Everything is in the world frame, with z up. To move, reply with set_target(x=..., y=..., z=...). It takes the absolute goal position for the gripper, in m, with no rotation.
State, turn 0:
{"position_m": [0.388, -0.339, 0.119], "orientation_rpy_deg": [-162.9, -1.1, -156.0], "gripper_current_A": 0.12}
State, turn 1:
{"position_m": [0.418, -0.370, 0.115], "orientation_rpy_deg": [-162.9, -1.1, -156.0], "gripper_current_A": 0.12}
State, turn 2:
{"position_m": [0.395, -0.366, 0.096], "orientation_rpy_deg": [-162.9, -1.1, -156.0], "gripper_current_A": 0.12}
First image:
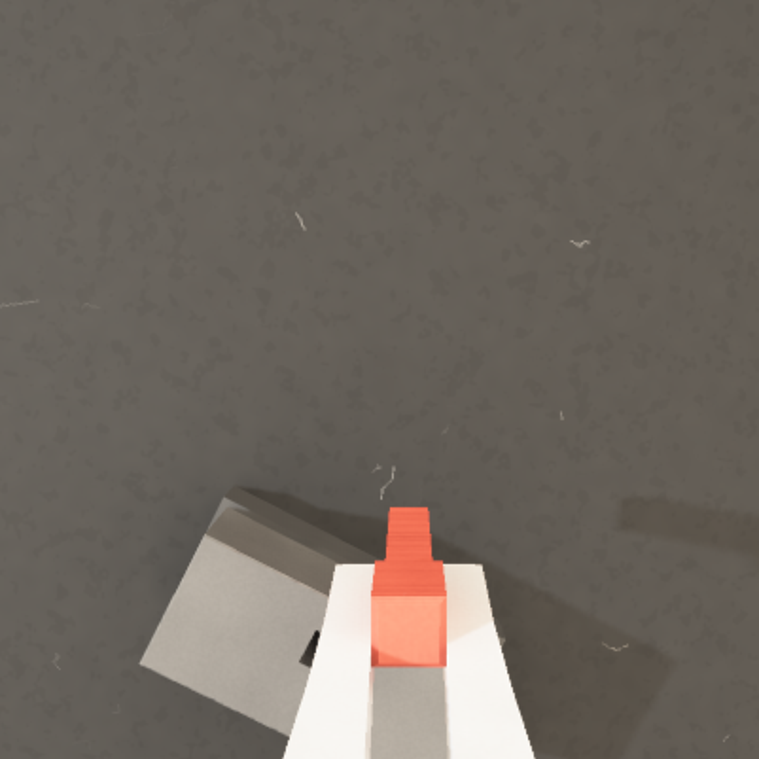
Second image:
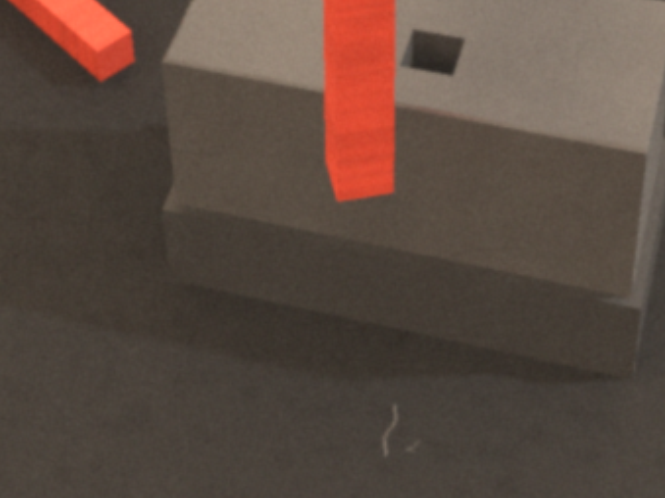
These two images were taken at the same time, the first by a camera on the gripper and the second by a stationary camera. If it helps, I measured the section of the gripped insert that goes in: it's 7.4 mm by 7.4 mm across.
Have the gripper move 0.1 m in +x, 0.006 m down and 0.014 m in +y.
set_target(x=0.495, y=-0.352, z=0.090)
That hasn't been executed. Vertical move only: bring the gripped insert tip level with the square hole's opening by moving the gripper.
set_target(x=0.395, y=-0.366, z=0.087)
